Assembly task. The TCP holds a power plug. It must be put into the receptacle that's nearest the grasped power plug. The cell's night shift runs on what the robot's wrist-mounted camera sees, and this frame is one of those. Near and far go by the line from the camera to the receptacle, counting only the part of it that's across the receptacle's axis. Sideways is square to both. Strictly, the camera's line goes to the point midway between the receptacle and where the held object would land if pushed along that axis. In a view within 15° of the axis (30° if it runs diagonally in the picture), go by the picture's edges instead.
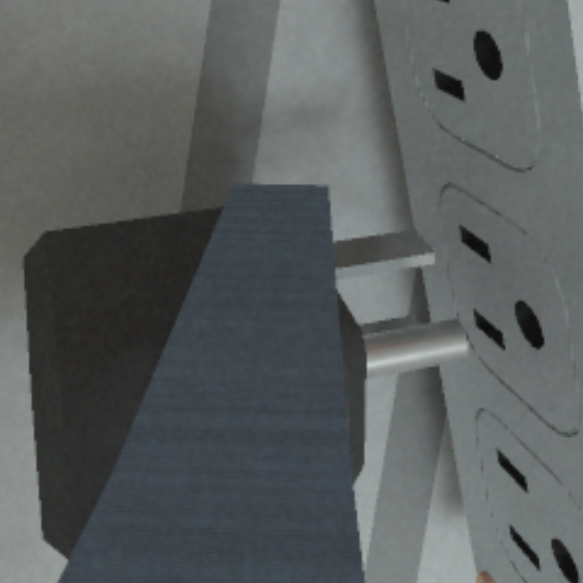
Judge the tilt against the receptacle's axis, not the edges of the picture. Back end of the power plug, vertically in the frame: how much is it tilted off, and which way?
10°, up

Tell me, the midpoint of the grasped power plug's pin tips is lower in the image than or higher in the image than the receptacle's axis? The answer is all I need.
Higher

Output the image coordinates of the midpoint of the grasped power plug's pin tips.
x=442, y=311

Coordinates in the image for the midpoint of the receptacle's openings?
x=502, y=303

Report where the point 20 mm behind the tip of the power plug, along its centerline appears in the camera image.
x=287, y=339

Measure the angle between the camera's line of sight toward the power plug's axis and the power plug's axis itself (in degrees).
69

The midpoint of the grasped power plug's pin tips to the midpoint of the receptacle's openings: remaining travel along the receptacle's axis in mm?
8.3 mm

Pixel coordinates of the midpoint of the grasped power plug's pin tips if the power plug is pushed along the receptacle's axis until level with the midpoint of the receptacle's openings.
x=499, y=288

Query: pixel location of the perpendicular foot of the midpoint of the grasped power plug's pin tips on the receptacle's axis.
x=446, y=326

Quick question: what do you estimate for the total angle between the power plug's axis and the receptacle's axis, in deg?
11
